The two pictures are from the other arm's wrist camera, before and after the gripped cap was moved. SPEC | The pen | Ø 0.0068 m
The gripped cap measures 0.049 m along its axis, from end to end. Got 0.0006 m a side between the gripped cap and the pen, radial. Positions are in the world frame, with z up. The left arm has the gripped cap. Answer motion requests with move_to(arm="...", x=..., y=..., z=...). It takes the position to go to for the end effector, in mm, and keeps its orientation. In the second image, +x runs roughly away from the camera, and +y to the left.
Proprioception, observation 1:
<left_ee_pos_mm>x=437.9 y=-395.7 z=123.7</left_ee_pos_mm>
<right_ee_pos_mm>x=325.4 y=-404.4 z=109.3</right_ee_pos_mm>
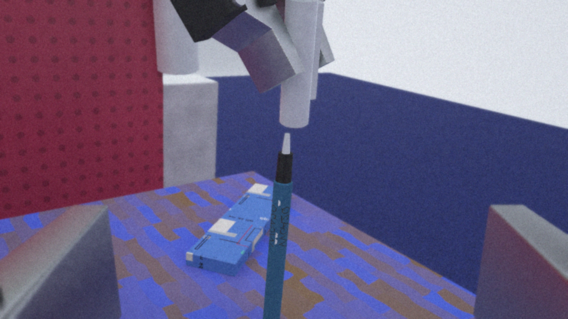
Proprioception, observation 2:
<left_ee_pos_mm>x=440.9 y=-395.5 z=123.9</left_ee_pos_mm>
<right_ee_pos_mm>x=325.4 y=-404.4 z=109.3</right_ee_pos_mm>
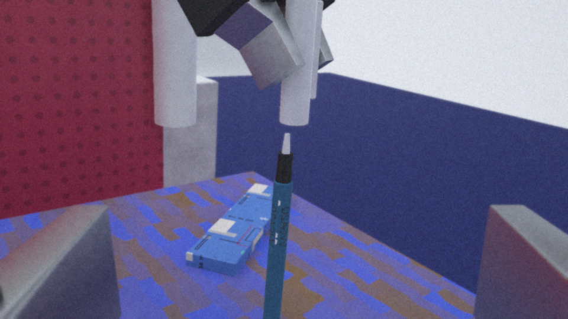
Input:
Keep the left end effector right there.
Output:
move_to(arm="left", x=440.9, y=-395.5, z=123.9)
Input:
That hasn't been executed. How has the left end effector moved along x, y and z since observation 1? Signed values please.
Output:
x=3.0 y=0.2 z=0.2
